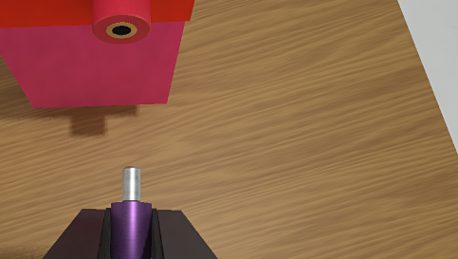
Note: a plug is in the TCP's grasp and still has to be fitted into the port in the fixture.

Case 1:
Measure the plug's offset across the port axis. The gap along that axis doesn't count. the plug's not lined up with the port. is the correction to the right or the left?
to the left

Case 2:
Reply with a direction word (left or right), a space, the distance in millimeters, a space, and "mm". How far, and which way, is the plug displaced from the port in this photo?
right 2.0 mm

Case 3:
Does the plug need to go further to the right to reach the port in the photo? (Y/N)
N

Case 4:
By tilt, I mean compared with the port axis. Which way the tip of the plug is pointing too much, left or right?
It points too much to the right.

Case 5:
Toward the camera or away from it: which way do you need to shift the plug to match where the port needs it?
Away

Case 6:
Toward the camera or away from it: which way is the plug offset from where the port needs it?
Toward
